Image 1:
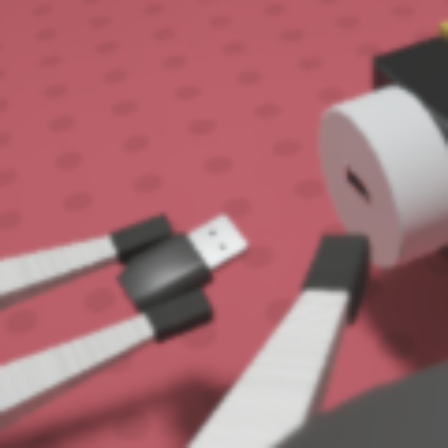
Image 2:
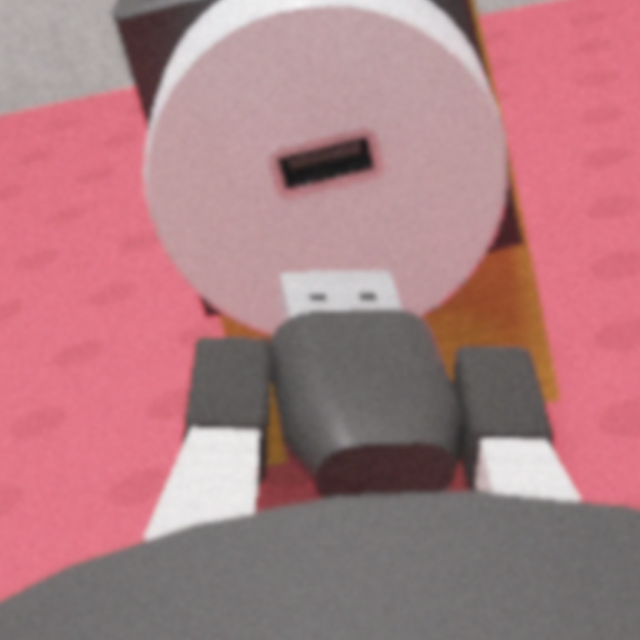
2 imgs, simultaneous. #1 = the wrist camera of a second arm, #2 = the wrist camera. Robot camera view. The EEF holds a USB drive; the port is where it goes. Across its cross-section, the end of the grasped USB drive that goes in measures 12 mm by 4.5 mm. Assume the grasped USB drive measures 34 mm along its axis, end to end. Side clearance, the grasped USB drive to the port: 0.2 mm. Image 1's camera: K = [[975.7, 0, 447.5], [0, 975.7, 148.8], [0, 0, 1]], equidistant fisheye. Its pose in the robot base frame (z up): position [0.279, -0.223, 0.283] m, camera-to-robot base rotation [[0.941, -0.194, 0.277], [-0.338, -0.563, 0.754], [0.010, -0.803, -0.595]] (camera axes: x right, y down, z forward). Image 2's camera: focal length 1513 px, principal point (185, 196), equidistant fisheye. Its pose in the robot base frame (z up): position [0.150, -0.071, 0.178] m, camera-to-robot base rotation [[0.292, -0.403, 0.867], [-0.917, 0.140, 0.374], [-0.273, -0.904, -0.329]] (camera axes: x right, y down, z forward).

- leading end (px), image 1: (236, 233)
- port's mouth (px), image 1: (357, 184)
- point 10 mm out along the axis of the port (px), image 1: (326, 196)
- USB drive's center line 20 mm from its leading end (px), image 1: (173, 270)
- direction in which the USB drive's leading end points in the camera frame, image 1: [0.78, -0.46, 0.43]
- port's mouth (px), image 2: (326, 163)
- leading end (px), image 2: (334, 289)
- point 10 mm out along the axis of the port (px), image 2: (327, 190)
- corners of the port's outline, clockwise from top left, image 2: (275, 157), (367, 135), (376, 169), (285, 191)
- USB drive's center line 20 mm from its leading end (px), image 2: (362, 390)
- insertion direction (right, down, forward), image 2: [0.07, -0.36, 0.93]
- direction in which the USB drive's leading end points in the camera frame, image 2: [-0.05, -0.44, 0.90]
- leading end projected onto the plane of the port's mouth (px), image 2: (327, 170)
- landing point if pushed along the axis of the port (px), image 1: (357, 187)
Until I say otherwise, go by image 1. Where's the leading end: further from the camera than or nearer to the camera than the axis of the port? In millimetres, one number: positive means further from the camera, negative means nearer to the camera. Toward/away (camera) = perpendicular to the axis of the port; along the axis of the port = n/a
+0.7
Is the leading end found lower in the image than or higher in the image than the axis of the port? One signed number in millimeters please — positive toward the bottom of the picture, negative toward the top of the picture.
+0.7
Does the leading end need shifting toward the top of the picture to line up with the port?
yes
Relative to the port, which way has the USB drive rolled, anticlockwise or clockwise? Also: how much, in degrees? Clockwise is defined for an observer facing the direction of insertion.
17° clockwise
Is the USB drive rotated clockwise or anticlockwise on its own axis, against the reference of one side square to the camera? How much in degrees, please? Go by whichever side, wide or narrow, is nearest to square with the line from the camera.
Unclear from this view: somewhere between 0° and 39° anticlockwise. A closer look or another angle would help.
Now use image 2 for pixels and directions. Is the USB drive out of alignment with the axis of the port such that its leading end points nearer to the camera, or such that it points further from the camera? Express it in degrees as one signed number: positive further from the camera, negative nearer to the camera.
-6
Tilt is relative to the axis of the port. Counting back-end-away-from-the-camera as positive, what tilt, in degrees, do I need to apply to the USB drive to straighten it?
-6 degrees
